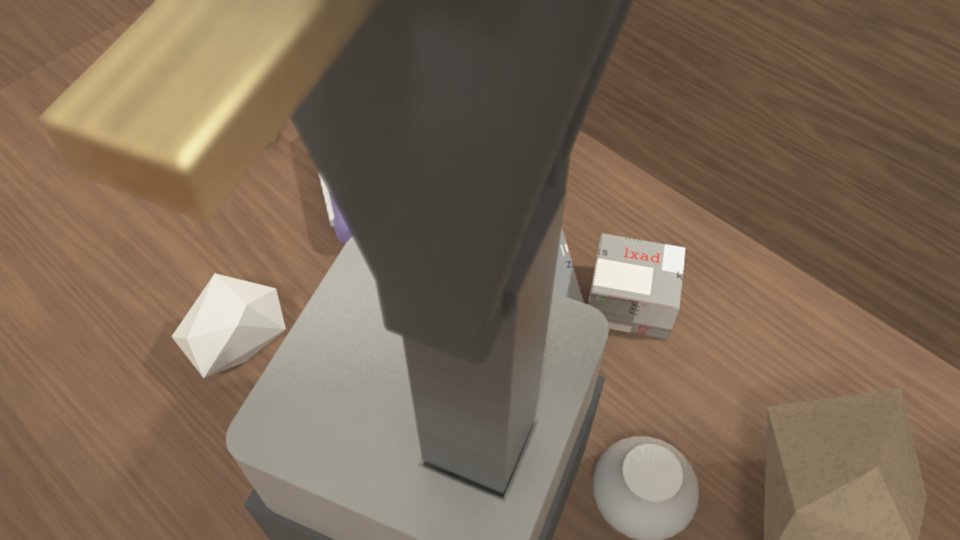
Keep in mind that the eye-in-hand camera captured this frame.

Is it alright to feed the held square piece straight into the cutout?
Yes. It's lined up and straight, so guide it straight in.
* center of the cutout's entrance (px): [479, 441]
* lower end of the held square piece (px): [479, 437]
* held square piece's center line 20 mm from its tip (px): [479, 406]
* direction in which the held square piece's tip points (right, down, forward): [0.00, 0.56, 0.83]
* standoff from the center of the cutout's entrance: 3 mm
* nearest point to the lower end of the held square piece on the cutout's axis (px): [479, 437]
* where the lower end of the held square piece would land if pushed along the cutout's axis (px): [479, 441]
